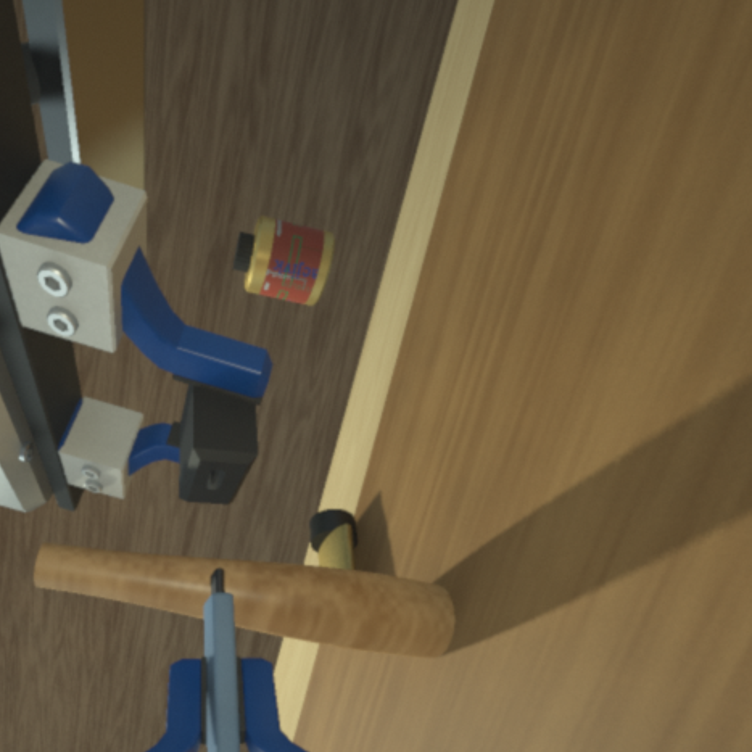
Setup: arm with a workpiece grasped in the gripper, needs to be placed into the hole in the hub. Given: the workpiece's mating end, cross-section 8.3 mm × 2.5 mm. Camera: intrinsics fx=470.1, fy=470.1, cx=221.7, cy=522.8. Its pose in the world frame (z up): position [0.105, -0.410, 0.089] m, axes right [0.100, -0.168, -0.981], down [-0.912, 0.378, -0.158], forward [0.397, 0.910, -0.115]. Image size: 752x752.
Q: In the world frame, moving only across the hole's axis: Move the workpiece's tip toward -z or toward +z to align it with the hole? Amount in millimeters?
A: +z, 5.0 mm
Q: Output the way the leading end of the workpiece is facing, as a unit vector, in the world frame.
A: [0.99, 0.00, 0.14]
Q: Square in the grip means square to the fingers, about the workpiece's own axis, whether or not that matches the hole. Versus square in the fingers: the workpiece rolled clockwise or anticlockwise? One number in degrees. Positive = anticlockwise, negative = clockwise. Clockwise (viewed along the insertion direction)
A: -10
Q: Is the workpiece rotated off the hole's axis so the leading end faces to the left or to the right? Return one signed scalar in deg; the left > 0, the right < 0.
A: 1
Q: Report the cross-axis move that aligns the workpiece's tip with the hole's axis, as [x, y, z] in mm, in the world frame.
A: [-0.6, -30.3, 5.0]
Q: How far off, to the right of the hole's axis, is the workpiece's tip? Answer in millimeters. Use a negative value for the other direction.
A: 0.0
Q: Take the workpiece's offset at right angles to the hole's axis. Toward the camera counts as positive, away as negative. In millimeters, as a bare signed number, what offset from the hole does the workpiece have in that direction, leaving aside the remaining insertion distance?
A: -30.7
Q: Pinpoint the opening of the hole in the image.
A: (215, 479)
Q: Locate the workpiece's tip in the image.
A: (217, 572)
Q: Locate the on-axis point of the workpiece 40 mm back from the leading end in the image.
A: (222, 742)
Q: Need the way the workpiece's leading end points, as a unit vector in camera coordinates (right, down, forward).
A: [-0.04, -0.93, 0.38]
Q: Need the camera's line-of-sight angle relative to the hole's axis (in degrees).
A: 62 degrees
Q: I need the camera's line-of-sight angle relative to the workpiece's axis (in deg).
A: 74 degrees
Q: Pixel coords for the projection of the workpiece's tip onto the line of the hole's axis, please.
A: (216, 528)
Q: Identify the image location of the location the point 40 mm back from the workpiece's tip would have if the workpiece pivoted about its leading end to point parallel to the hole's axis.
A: (219, 743)
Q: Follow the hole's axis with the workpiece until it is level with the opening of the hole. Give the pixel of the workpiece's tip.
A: (216, 533)
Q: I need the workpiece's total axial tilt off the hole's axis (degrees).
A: 1 degree
